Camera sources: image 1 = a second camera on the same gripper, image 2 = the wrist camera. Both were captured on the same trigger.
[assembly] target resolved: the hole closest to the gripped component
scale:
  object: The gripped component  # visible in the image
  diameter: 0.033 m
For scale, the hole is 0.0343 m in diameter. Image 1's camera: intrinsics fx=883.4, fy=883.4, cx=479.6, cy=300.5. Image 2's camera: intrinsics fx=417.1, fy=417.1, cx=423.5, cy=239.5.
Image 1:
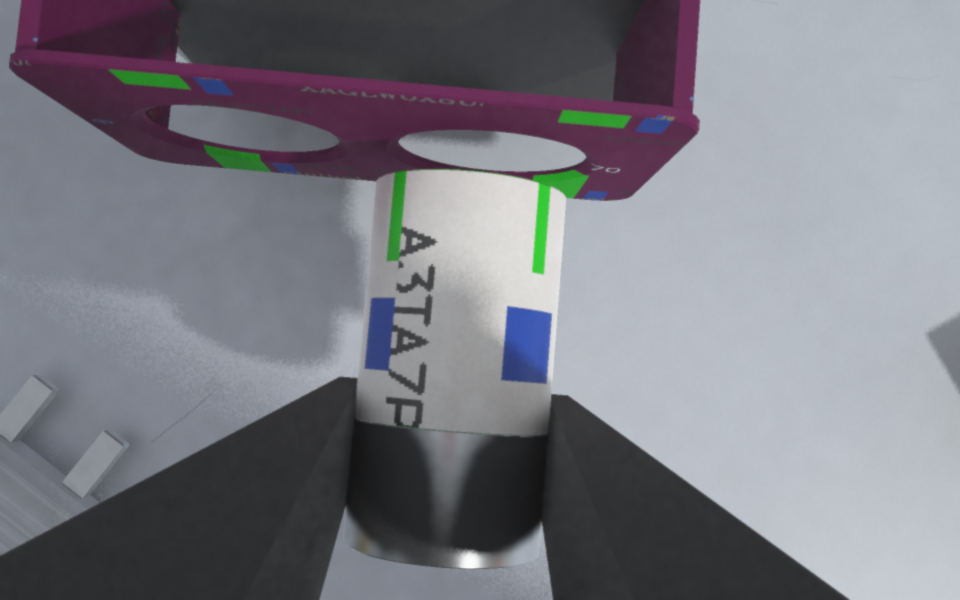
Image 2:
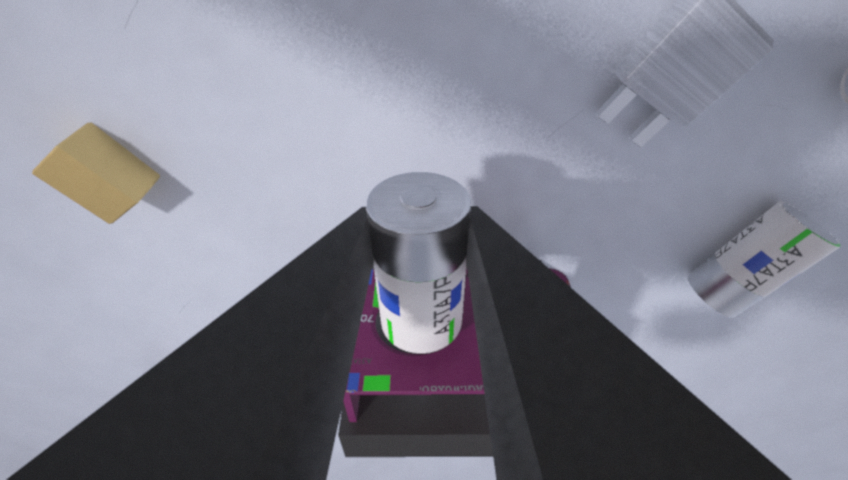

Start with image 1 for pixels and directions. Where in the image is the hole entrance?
(491, 159)
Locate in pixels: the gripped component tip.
(471, 190)
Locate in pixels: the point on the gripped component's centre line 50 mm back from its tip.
(446, 481)
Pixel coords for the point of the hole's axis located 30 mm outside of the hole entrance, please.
(477, 323)
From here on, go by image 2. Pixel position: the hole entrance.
(414, 318)
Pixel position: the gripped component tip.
(421, 318)
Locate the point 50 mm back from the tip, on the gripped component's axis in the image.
(419, 226)
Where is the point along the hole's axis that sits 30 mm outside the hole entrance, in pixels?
(412, 269)
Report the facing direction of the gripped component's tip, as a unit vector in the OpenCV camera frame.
[0.01, 0.74, 0.67]
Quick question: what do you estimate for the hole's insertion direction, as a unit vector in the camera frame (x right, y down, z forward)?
[0.01, 0.75, 0.66]
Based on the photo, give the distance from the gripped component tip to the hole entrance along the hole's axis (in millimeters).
7.3 mm
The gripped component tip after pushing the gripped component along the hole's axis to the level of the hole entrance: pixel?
(421, 329)
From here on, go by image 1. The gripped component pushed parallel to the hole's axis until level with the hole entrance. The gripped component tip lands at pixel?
(474, 149)
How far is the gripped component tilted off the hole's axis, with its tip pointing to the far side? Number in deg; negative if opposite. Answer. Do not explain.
+1
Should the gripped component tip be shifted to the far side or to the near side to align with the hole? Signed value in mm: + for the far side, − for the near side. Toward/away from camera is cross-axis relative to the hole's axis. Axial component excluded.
+6.2
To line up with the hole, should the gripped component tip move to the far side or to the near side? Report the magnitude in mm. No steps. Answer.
Far side, 6.2 mm
